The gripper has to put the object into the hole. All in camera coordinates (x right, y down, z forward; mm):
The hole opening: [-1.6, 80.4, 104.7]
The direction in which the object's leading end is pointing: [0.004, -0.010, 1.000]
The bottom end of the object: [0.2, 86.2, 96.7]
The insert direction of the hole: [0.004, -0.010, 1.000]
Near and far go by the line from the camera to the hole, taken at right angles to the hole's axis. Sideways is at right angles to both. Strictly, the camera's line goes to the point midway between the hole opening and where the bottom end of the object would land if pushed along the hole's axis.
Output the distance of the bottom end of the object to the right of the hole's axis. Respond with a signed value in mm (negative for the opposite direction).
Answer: 1.9
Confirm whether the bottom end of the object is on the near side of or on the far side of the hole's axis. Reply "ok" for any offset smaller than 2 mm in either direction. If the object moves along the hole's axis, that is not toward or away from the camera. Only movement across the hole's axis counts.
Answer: Far side
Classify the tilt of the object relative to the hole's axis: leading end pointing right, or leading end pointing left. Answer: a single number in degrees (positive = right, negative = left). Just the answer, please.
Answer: 0
